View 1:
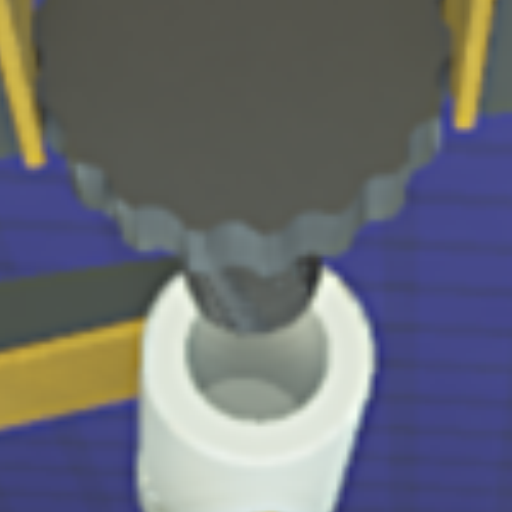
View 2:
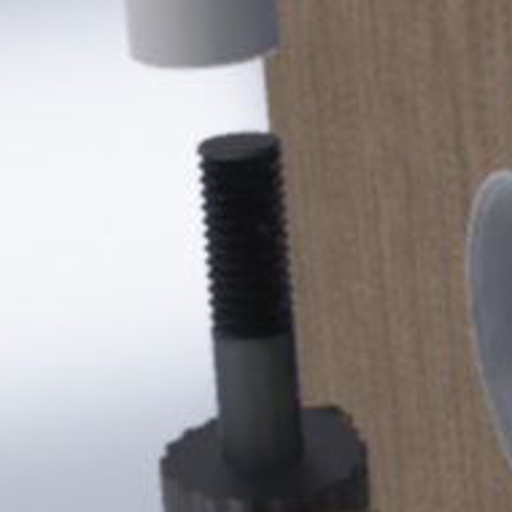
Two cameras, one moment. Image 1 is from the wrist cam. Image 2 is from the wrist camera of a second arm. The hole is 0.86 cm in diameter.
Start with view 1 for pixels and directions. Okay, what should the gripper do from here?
Tilt the held object's tail end 3° to the right, pivoting on its tip. Shift the held object 1 mm to the right and 2 mm toward the viewer. Then push it straight in.
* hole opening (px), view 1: (257, 352)
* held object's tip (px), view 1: (253, 271)
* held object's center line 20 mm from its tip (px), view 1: (247, 150)
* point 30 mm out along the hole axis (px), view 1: (285, 180)
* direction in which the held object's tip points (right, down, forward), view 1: [-0.06, 0.31, 0.95]
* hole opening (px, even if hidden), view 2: (204, 51)
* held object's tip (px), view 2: (238, 141)
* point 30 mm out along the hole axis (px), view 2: (230, 365)
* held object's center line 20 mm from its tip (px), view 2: (255, 354)
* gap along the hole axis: 8 mm
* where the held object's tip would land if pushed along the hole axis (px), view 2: (231, 50)
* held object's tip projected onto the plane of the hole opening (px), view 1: (247, 315)
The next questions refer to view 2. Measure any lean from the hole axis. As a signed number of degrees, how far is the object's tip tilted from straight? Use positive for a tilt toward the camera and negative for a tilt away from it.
-3°
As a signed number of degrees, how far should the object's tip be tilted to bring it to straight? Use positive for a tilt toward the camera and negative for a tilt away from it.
+3°
